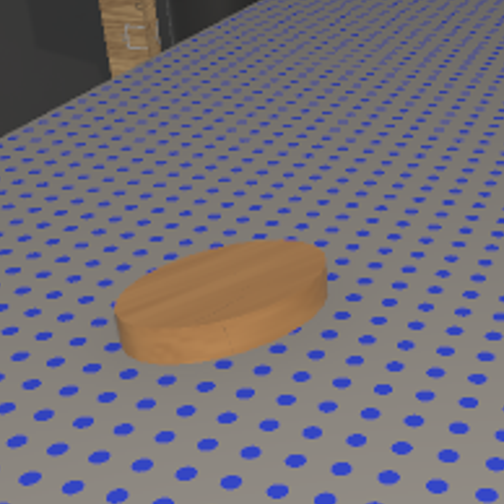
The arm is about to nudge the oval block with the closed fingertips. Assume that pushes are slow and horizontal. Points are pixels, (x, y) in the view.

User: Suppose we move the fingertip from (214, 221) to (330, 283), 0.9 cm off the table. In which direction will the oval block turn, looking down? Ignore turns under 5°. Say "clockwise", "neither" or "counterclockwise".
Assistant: clockwise
